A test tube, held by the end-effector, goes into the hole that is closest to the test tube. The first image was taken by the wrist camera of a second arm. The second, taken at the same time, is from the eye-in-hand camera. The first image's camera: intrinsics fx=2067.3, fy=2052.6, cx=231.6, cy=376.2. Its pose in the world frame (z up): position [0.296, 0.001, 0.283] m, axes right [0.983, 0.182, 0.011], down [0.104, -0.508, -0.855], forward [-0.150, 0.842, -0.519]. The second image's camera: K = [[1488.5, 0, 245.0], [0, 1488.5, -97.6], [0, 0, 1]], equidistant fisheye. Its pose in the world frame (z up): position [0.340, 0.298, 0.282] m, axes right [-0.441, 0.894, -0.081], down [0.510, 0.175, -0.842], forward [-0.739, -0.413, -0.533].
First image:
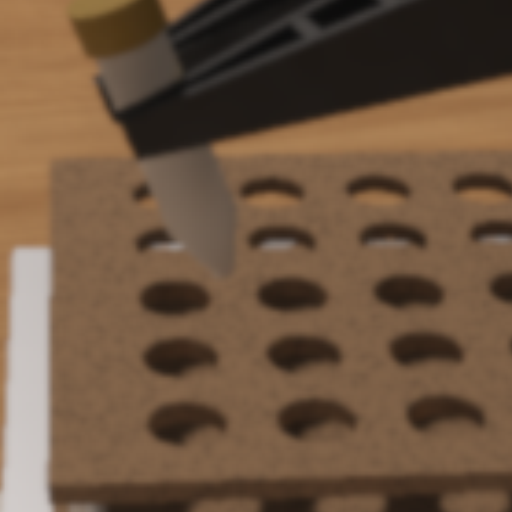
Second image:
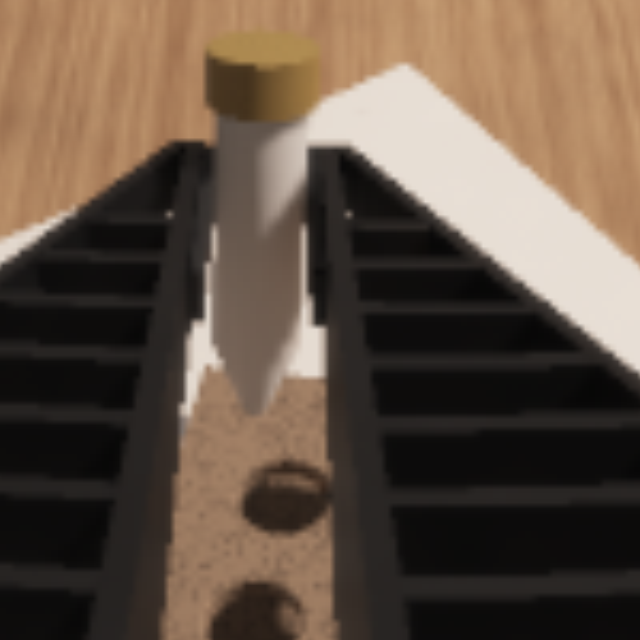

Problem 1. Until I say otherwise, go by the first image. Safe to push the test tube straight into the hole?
No. Swing the test tube's top 20.7° to the right, pivoting on its leading end. Shift the test tube 5.1 mm to the left. Then guide it straight in.
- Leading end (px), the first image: x=225, y=274
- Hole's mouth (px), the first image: x=188, y=423
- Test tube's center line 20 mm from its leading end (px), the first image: x=173, y=148
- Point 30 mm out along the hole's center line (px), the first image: x=188, y=236
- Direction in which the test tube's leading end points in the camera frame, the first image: [0.34, 0.80, 0.49]
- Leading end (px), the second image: x=254, y=409
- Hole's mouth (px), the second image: x=283, y=496
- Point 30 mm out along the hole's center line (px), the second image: x=265, y=343
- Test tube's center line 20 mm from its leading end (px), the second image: x=258, y=250
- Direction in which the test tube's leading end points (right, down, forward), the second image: [-0.02, 0.98, 0.22]
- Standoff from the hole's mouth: 24.3 mm
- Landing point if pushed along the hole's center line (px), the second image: x=270, y=528
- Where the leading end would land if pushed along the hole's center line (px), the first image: x=224, y=424
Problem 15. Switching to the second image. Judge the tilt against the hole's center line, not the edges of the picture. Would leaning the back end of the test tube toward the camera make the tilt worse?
No
